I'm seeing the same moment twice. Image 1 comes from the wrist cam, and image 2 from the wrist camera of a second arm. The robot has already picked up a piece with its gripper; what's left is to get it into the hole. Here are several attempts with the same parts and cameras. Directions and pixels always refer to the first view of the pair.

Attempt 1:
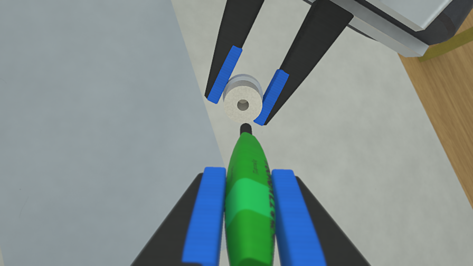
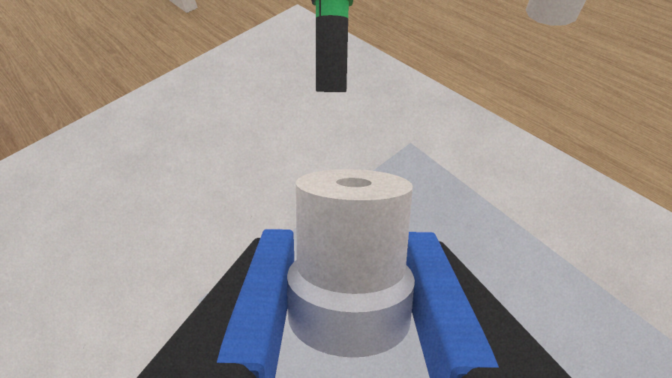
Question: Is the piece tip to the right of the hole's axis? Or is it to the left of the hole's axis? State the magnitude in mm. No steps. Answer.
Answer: Right, 0.9 mm

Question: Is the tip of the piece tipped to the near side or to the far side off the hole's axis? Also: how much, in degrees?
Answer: Near side, 0.7°

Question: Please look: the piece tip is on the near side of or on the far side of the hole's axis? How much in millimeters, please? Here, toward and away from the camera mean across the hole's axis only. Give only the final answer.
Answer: Far side, 5.9 mm

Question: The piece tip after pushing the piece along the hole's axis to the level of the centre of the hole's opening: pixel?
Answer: (245, 117)

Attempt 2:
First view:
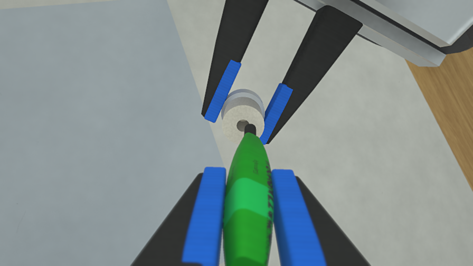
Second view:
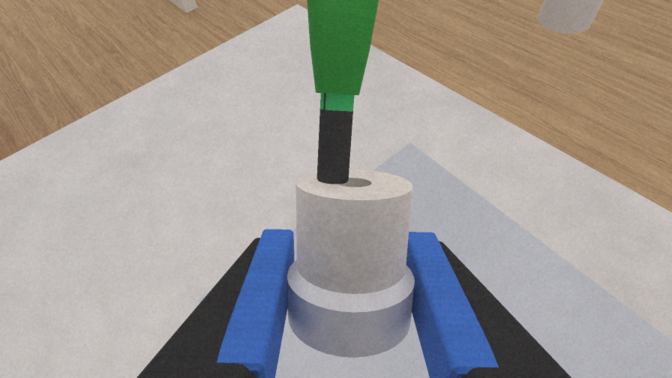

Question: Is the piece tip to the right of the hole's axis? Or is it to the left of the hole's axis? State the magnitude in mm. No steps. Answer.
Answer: Right, 2.8 mm

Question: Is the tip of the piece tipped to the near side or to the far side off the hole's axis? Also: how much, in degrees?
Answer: Near side, 0.1°

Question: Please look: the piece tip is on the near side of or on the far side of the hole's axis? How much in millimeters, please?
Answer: Far side, 1.4 mm

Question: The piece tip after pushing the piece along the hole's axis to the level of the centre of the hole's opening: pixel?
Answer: (250, 128)

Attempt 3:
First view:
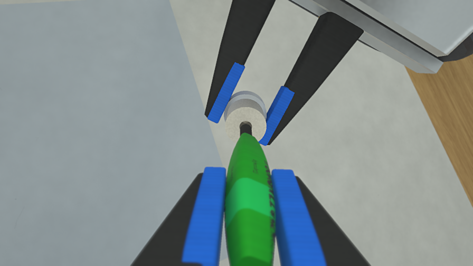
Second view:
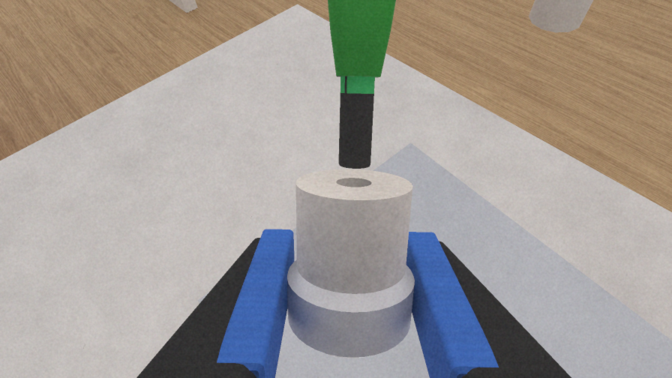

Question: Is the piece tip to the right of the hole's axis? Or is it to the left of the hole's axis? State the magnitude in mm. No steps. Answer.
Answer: 0.0 mm

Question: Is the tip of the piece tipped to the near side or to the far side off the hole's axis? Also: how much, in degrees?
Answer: 0.0°

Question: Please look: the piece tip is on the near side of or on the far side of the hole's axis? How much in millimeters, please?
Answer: 0.0 mm

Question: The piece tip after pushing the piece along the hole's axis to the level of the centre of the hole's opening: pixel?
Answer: (245, 126)

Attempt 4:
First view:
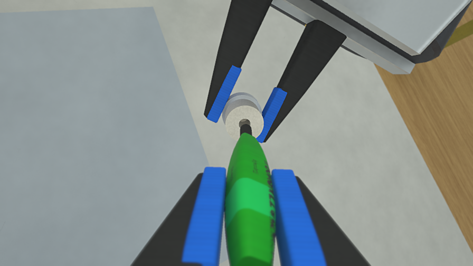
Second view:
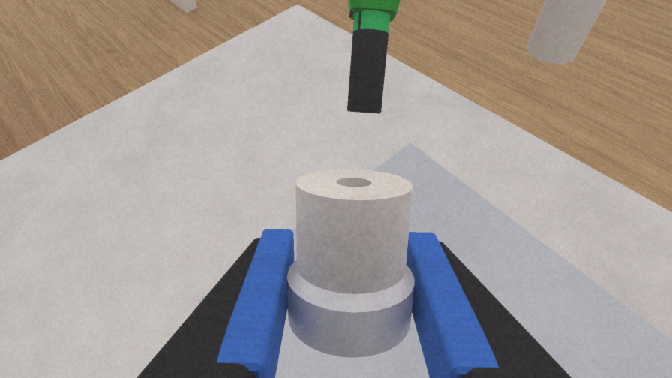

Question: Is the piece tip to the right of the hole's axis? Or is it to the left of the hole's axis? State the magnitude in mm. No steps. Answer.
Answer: Left, 0.1 mm

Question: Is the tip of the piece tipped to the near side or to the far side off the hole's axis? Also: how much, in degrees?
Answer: Near side, 1.1°

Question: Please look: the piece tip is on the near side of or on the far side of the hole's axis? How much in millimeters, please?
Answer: Near side, 1.3 mm

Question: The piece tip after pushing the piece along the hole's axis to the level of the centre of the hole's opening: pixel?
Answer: (243, 121)
